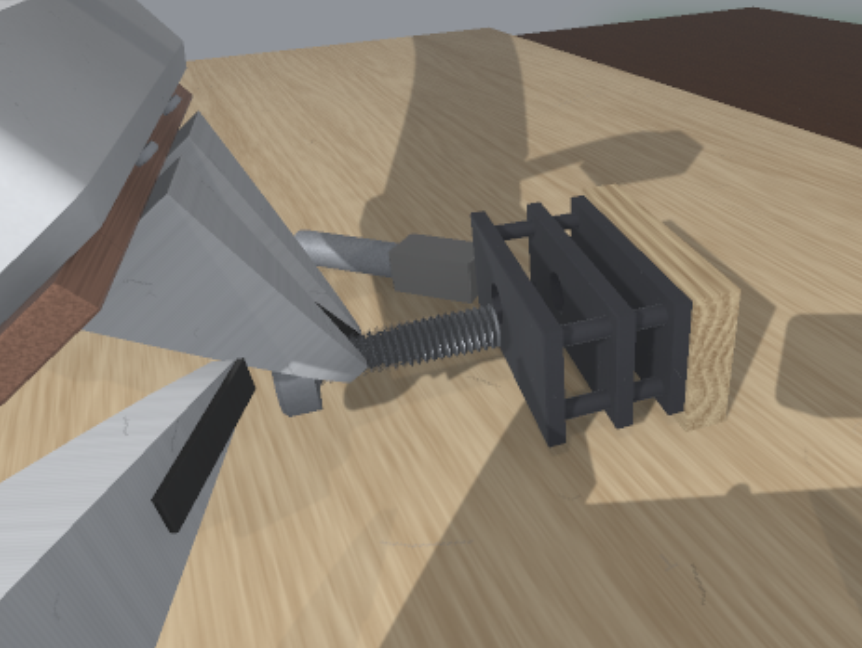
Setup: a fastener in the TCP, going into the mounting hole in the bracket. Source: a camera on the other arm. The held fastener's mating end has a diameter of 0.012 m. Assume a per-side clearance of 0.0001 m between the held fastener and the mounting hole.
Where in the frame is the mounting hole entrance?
(497, 304)
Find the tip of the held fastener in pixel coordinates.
(495, 325)
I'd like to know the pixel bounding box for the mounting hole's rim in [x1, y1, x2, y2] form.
[491, 282, 503, 325]
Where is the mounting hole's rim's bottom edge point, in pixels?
(501, 325)
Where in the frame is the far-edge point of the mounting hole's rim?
(493, 305)
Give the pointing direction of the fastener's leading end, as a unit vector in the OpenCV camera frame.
[0.93, -0.18, 0.32]
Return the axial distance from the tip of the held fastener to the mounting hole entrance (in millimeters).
3.4 mm
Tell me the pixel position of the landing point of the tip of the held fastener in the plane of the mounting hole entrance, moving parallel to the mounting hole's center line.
(507, 323)
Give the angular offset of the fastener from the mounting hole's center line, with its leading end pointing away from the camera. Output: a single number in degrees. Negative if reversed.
2
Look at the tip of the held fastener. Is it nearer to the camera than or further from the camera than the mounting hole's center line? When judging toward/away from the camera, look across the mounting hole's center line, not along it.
nearer
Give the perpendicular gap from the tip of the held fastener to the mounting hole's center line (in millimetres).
10.8 mm
